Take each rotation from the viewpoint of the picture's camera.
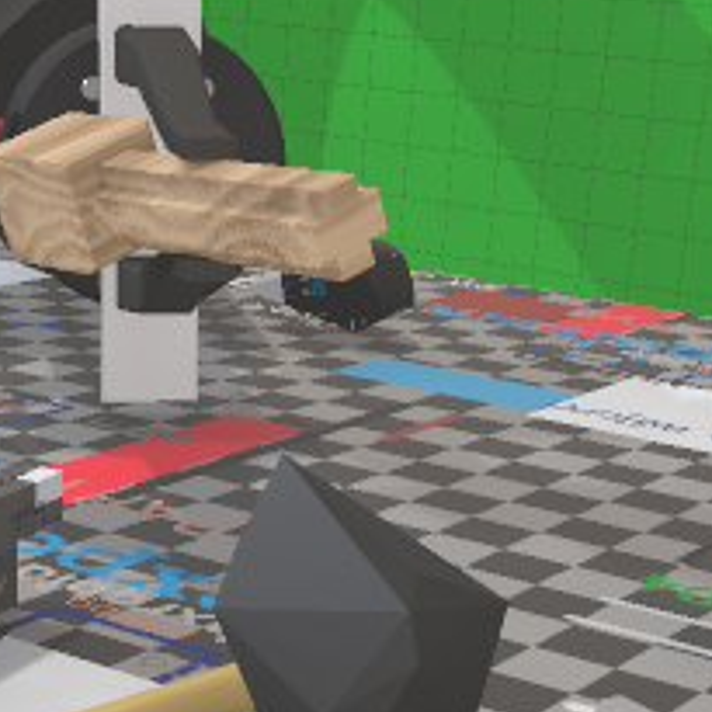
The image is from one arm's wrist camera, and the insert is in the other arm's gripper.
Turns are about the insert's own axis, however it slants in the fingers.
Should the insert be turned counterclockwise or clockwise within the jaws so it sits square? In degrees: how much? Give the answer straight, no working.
clockwise, 20°
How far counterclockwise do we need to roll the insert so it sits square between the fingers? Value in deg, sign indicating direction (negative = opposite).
-20
